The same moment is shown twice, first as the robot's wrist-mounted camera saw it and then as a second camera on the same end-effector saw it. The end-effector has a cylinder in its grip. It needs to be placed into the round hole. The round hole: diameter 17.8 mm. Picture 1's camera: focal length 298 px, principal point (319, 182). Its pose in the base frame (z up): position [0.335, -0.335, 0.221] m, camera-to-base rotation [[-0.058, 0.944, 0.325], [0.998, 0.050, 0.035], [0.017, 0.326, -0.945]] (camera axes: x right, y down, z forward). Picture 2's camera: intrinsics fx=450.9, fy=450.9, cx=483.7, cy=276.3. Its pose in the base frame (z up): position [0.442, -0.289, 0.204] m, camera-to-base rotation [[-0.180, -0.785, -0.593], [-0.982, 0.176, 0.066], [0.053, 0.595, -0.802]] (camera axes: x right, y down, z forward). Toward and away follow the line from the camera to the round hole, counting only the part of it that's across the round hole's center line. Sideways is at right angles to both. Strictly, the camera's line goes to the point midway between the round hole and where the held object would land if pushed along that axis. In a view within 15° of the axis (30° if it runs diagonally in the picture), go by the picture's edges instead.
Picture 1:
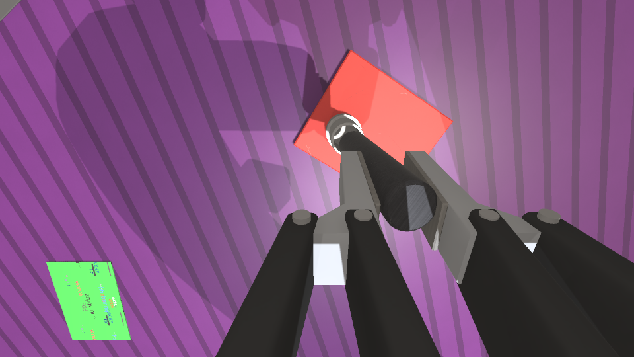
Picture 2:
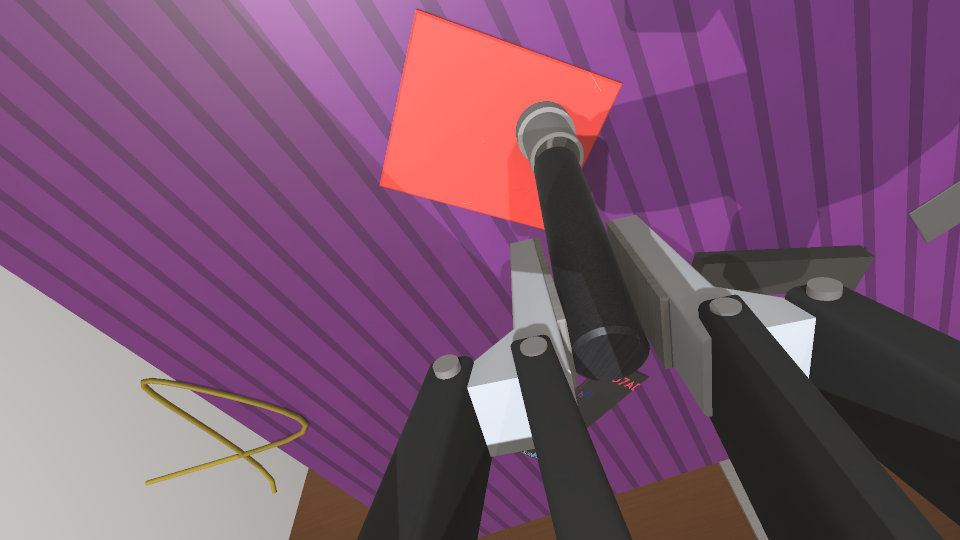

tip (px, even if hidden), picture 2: (556, 167)
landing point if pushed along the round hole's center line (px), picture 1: (350, 141)
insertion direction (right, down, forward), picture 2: [-0.05, -0.59, 0.80]
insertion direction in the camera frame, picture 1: [-0.02, -0.33, 0.95]
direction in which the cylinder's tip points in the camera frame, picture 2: [0.01, -0.61, 0.79]
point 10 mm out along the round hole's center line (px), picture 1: (349, 143)

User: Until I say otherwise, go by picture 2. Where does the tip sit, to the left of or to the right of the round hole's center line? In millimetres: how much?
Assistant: left, 1.6 mm

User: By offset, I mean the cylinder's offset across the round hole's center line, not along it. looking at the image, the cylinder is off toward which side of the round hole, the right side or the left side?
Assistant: the left side

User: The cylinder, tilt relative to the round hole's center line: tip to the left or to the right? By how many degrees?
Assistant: right, 4 deg

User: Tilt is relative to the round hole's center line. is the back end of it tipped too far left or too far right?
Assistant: left

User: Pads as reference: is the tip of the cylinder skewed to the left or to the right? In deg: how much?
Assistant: right, 4 deg
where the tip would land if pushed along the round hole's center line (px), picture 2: (551, 157)
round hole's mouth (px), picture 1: (347, 139)

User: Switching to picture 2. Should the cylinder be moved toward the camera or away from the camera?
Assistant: away from the camera

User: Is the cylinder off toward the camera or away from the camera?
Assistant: toward the camera
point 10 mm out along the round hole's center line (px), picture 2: (562, 169)
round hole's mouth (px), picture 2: (557, 159)
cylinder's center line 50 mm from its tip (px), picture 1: (374, 167)
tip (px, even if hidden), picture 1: (352, 144)
